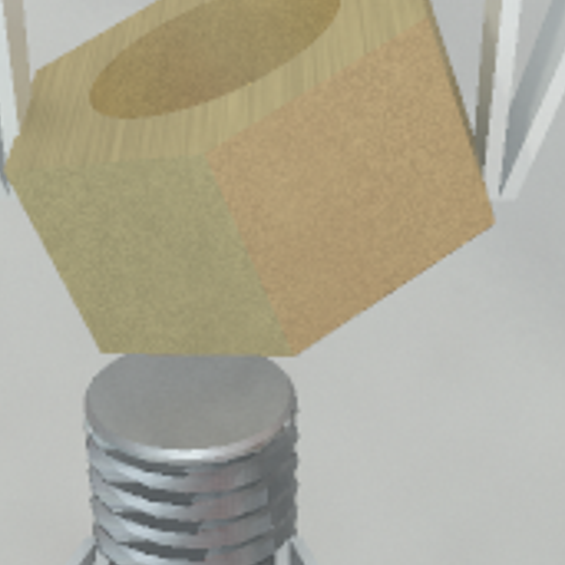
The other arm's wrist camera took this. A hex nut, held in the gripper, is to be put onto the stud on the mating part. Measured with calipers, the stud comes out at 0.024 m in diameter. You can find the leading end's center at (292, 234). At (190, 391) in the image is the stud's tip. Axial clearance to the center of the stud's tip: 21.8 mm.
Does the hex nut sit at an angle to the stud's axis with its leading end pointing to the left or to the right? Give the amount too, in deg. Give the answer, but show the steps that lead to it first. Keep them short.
Leading end at (292, 234)
20 mm back along its center line: (214, 50)
If it were straight, that would be at (293, 35)
The difference has a component of 79.3 px to the left
At about 11.12 px/mm, that's 79.3 / 11.12 = 7.1 mm
Its back end leans asin(7.1 / 20) = 21° that way, so its leading end points to the right
So: 21° right

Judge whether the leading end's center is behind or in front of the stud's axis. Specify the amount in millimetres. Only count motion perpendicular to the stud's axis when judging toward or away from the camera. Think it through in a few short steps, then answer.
Leading end at (292, 234), stud at (190, 391)
Gap along the axis ≈ 21.8 mm
Pushed straight on, it lands at (290, 418)
Its miss has a component of 28.0 px toward the viewer
Scale that way ≈ 5.23 px/mm
Offset = 28.0 / 5.23 = 5.4 mm
So: 5.4 mm in front

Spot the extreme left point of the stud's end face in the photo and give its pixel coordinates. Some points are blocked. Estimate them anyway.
(90, 393)

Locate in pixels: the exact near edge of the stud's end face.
(188, 450)
